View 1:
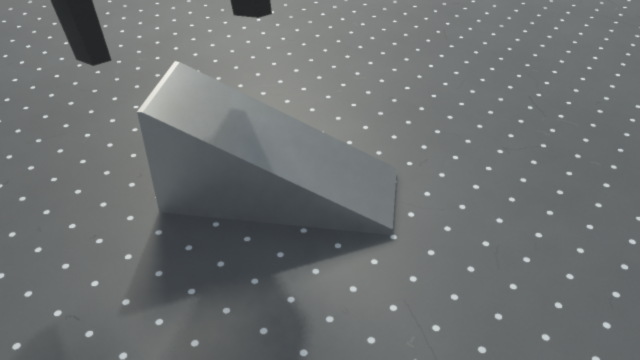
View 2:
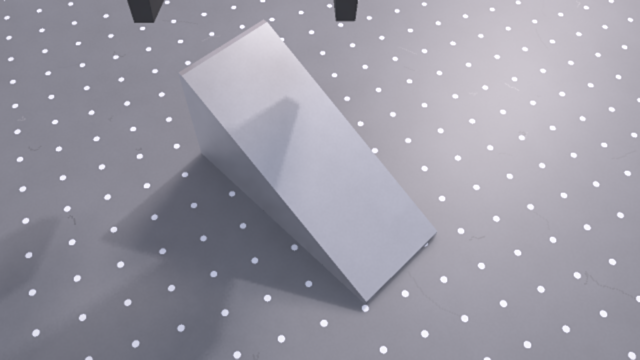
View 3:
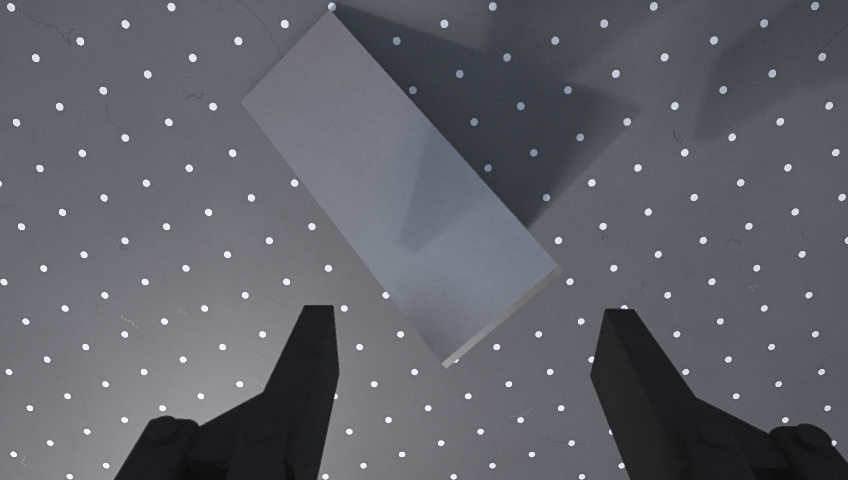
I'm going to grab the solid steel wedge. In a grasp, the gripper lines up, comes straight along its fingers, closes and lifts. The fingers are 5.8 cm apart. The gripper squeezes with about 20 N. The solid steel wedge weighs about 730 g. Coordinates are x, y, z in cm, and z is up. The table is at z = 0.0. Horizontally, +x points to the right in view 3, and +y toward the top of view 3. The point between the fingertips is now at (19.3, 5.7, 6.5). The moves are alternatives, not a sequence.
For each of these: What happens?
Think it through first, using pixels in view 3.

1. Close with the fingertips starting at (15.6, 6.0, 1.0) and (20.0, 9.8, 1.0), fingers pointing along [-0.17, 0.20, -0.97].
Open fingertips: (338, 261) and (477, 143)
Their height above the table: 1.0 cm
Way in: clear.
The fingers overlap it by 3.4 cm from their tips.
Width at the pads: 3.9 cm
Once gripped, the pads press on it head-on.
Weight: about 730 g
Center of mass: (417, 206)
The pads can hold that.
Answer: It's held firmly, and lifts cleanly.

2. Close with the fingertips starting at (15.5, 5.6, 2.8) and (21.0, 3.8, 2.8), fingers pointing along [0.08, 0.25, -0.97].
Open fingertips: (326, 290) and (512, 349)
Their height above the table: 2.8 cm
Way in: clear.
The fingers overlap it by 1.9 cm from their tips.
They meet a corner or a slope.
That's too steep for friction to hold.
Answer: It slips out as the fingers close.

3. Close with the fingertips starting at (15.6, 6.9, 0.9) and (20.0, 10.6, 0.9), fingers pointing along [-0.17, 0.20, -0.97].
Open fingertips: (338, 235) and (479, 114)
Their height above the table: 0.9 cm
Way in: clear.
The fingers overlap it by 3.1 cm from their tips.
Width at the pads: 3.9 cm
Once gripped, the pads press on it head-on.
Weight: about 730 g
Center of mass: (417, 206)
The pads can hold that.
Answer: It's held firmly, and lifts cleanly.

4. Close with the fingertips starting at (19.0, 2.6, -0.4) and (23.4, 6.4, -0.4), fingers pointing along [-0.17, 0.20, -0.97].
Open fingertips: (440, 339) and (568, 239)
Their height above the table: -0.4 cm
Way in: a finger hits the table at (591, 265).
Answer: A finger hits the table on the way in.

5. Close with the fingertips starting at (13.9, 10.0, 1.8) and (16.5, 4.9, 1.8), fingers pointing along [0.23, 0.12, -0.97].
Open fingertips: (268, 135) and (366, 302)
Their height above the table: 1.8 cm
Way in: clear.
The fingers overlap it by 0.8 cm from their tips.
They meet a corner or a slope.
That's too steep for friction to hold.
Answer: It slips out as the fingers close.
